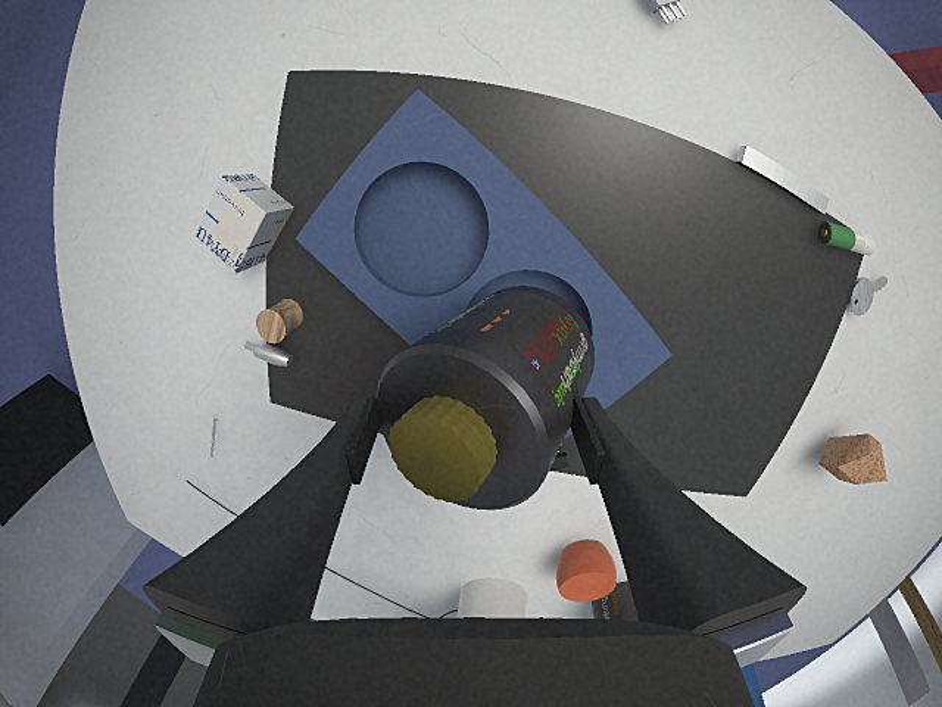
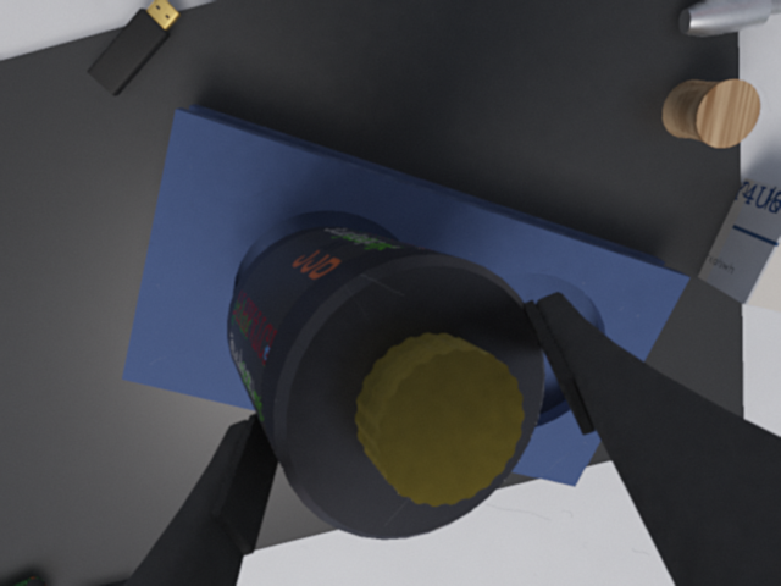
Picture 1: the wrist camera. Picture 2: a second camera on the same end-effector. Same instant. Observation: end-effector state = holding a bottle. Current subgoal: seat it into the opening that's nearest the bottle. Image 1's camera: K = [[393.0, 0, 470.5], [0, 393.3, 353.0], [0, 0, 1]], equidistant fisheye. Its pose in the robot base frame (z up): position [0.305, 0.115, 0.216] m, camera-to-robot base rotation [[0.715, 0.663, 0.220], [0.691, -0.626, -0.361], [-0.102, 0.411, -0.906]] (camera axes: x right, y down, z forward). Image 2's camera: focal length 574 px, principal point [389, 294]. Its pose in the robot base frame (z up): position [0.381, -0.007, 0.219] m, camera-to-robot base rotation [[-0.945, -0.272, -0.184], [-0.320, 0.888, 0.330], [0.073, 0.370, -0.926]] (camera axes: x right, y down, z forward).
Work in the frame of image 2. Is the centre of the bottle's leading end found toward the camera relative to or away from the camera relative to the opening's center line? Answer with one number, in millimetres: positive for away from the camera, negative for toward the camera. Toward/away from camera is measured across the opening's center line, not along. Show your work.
Image 2: leading end at [325, 322], opening at [329, 303]
Image 1: leading end at [529, 350], opening at [527, 334]
Let g be the gap along the axis, d the offset away from image 2's camera, and s the offset to the right in image 2
s ≈ -0.9 mm
In image 2 it looks 6.2 mm out along the axis: 0.39 g + 0.92 d + 0.01 s = 6.2
In image 1 it looks 7.4 mm out along the axis: 0.37 g - 0.73 d - 0.58 s = 7.4
Solving: g = 17.4 mm, d = -0.6 mm
=> -0.6
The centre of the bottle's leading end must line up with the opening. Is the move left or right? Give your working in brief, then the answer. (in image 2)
Leading end at [325, 322], opening at [329, 303]
Gap along the axis ≈ 17.6 mm
Pushed straight in, it lands at [327, 301]
Its miss has a component of 2.5 px left
Scale that way ≈ 2.85 px/mm
Offset = 2.5 / 2.85 = 0.9 mm
=> right
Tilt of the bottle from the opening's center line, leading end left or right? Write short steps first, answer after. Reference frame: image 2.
Leading end at [325, 322]
50 mm back along its center line: [382, 370]
If it were straight, that would be at [319, 407]
The difference has a component of 60.7 px right
At about 4.09 px/mm, that's 60.7 / 4.09 = 14.8 mm
Its tail end leans asin(14.8 / 50) = 17° that way, so its leading end points left
=> left
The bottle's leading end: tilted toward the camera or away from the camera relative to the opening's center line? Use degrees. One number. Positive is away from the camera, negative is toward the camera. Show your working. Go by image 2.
Leading end at [325, 322]
50 mm back along its center line: [382, 370]
If it were straight, that would be at [319, 407]
The difference has a component of 34.0 px toward the camera
At about 3.56 px/mm, that's 34.0 / 3.56 = 9.6 mm
Its tail end leans asin(9.6 / 50) = 11° that way, so its leading end points away from the camera
=> 11
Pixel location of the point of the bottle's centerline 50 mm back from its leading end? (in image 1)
[484, 402]
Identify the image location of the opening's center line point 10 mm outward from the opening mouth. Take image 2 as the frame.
[328, 315]
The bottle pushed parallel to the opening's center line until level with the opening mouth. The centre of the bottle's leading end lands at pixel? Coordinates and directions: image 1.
[527, 336]
